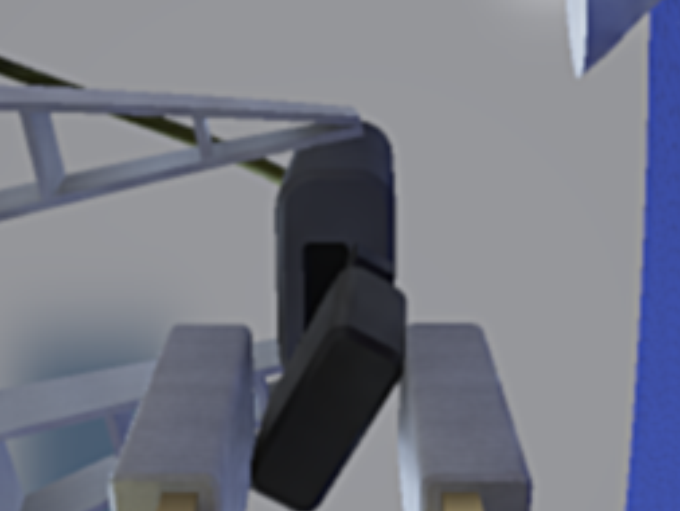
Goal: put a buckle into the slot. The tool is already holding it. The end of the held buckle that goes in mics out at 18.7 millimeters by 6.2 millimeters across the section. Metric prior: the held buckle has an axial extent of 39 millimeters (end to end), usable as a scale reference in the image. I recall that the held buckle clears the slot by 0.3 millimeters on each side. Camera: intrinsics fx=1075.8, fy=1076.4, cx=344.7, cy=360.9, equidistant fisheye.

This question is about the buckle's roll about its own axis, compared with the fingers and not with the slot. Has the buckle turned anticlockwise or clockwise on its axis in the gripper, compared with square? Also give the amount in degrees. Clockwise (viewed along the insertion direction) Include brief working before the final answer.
Across its leading end, its midline runs from [326, 292] to [365, 313]
Square in the fingers, that would run from [324, 302] to [368, 303]
So it's rolled about 29° clockwise
Final answer: 29° clockwise
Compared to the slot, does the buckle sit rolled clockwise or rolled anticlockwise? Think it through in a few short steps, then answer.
Across its leading end, its midline runs from [326, 292] to [365, 313]
Matched to the slot, that would run from [324, 302] to [368, 303]
So it's rolled about 29° clockwise
Final answer: clockwise
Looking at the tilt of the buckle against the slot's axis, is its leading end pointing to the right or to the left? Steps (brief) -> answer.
Leading end at [346, 303]
30 mm back along its center line: [328, 391]
If it were straight, that would be at [338, 392]
The difference has a component of 9.6 px to the left
At about 8.79 px/mm, that's 9.6 / 8.79 = 1.1 mm
Its back end leans asin(1.1 / 30) = 2° that way, so its leading end points to the right
Final answer: right
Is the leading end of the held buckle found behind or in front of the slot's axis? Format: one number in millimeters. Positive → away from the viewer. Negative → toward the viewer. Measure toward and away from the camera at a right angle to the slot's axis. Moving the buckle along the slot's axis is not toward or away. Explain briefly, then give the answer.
Leading end at [346, 303], slot at [326, 304]
Gap along the axis ≈ 7.8 mm
Pushed straight in, it lands at [347, 285]
Its miss has a component of 22.0 px toward the viewer
Scale that way ≈ 6.42 px/mm
Offset = 22.0 / 6.42 = 3.4 mm
Final answer: -3.4
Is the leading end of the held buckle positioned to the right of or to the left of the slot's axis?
right
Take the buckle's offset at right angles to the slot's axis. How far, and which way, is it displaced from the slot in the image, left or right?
2.8 mm right
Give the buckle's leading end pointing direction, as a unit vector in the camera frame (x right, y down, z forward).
[0.07, -0.39, 0.92]
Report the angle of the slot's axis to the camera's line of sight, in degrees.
20
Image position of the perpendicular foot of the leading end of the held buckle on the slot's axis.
[323, 323]
